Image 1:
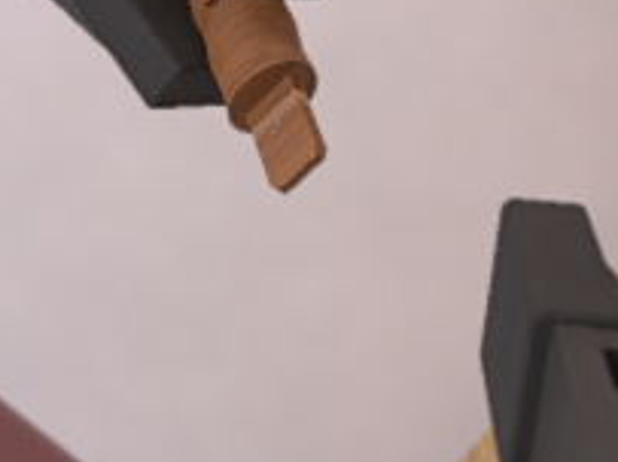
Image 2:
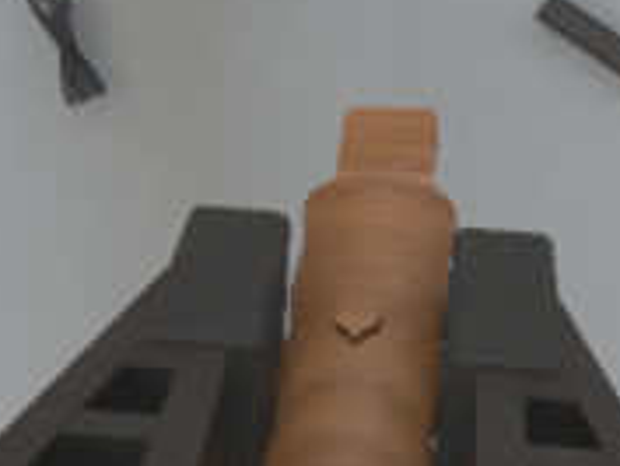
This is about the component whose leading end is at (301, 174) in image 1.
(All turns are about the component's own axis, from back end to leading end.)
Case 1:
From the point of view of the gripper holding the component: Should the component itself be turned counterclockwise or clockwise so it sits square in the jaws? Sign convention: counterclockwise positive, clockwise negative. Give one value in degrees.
-5.1

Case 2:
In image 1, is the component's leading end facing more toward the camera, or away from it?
Toward
